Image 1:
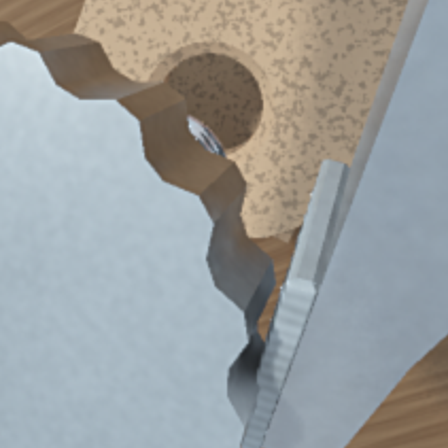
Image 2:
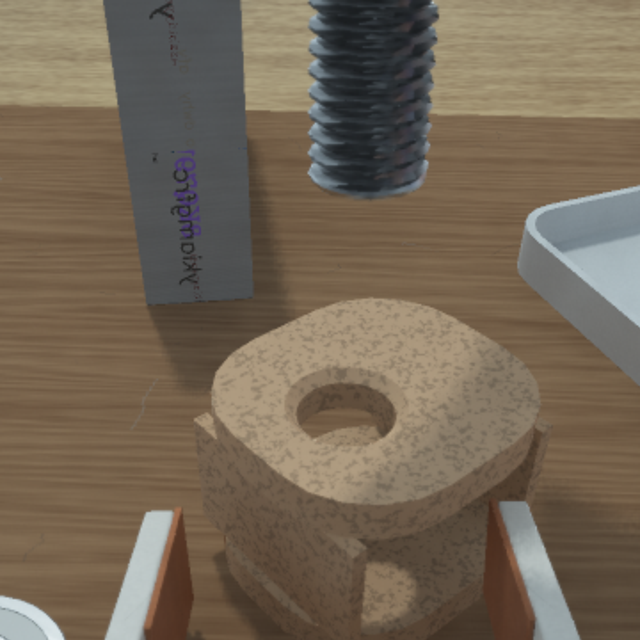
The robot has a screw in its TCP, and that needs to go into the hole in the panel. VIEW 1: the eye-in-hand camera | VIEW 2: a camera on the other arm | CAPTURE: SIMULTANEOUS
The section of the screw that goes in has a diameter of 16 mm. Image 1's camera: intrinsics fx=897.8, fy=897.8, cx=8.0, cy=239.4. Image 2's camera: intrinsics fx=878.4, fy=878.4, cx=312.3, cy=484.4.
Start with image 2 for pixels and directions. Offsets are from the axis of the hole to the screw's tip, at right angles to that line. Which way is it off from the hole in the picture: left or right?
Right
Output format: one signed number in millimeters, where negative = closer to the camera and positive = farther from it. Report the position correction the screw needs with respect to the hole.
2
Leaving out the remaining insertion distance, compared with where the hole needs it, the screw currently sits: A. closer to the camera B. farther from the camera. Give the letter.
A
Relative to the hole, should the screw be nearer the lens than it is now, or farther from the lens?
Farther
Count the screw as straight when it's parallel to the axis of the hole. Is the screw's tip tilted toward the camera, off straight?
Yes.
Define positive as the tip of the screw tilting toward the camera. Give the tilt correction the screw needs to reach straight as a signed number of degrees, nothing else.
-3
